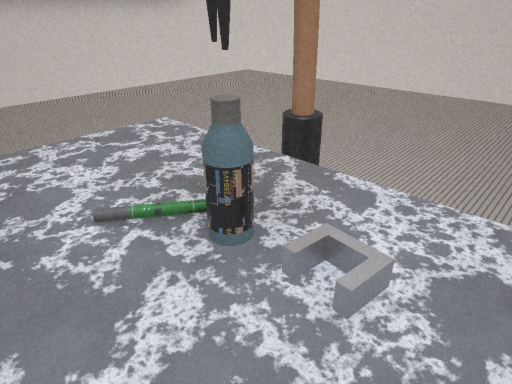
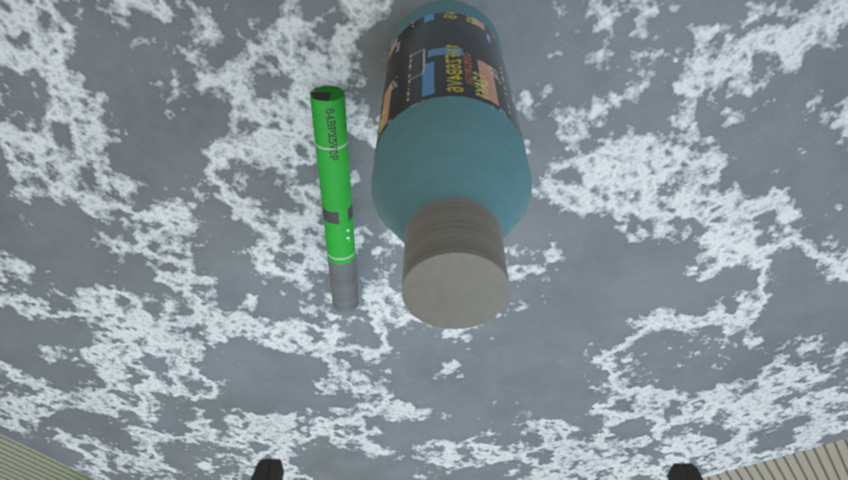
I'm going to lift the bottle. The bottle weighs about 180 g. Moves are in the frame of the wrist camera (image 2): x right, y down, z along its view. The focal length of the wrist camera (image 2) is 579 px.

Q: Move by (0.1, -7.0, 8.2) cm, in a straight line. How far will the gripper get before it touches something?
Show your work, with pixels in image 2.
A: Path of the gripper's tip: (475, 465) to (457, 170)
Height above the table: 19.5 cm to 8.7 cm
Nothing is in the way.
Answer: All the way
